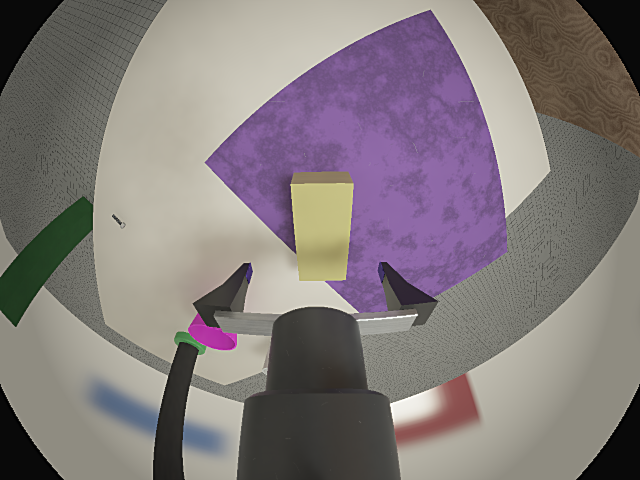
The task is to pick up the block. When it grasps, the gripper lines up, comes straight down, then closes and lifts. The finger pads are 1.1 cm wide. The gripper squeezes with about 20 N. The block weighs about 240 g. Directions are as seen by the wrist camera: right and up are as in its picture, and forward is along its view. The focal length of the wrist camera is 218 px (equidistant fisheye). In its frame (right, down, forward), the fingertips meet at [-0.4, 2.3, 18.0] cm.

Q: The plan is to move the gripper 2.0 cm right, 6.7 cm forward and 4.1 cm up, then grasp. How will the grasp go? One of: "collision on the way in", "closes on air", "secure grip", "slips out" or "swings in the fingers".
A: secure grip

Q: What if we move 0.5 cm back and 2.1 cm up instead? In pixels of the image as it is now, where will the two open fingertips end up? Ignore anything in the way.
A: [249, 241] and [380, 241]

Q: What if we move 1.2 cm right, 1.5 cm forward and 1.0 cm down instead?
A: [269, 275] and [386, 274]
